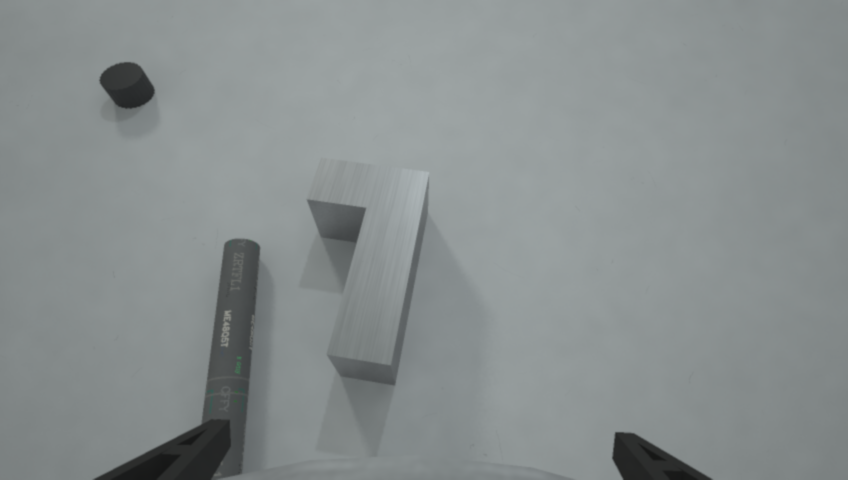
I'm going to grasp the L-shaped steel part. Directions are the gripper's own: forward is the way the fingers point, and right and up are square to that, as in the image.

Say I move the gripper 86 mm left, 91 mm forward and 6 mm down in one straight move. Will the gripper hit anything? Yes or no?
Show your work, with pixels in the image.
Path of the gripper's tip: [421, 439] to [217, 311]
Height above the table: 92 mm to 18 mm
After 97 mm, a finger hits the L-shaped steel part at [353, 338].
Answer: Yes

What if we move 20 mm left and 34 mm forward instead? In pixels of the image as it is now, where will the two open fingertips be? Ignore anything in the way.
[212, 359] and [494, 368]

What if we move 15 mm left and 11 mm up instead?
[154, 382] and [544, 395]
